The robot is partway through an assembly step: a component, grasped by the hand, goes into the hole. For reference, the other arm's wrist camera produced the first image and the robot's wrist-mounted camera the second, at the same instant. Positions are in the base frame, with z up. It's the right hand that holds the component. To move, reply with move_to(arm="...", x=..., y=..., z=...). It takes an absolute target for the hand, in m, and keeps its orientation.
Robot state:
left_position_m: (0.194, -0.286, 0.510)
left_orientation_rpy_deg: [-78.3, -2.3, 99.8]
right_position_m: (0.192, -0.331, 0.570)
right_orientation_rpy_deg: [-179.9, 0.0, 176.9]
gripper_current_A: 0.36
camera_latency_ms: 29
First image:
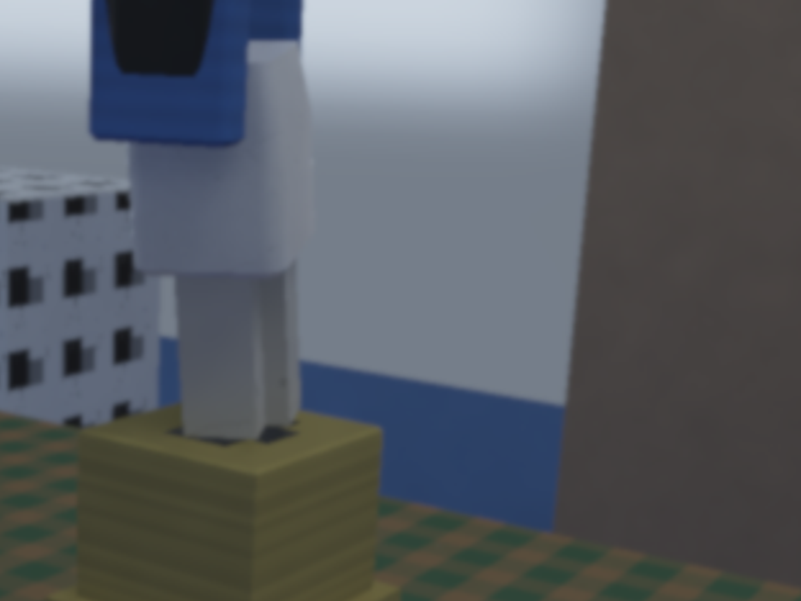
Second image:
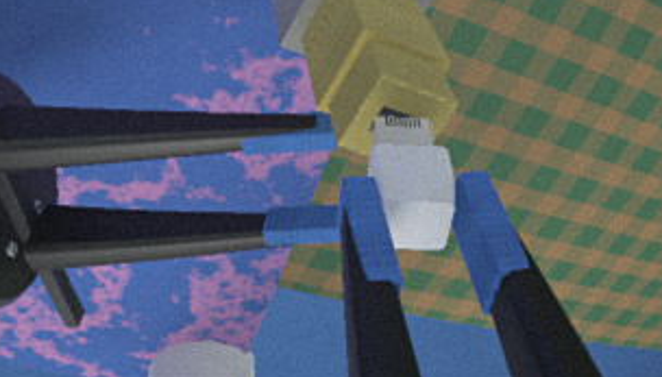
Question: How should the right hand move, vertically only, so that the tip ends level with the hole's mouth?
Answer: move_to(arm="right", x=0.192, y=-0.331, z=0.569)
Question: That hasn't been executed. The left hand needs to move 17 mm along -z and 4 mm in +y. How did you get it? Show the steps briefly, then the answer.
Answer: Now at (0.194, -0.286, 0.510)
Move by (0.000, 0.004, -0.017)
x: 0.194 + 0.000 = 0.194
y: -0.286 + 0.004 = -0.282
z: 0.510 - 0.017 = 0.493
So: move_to(arm="left", x=0.194, y=-0.282, z=0.493)
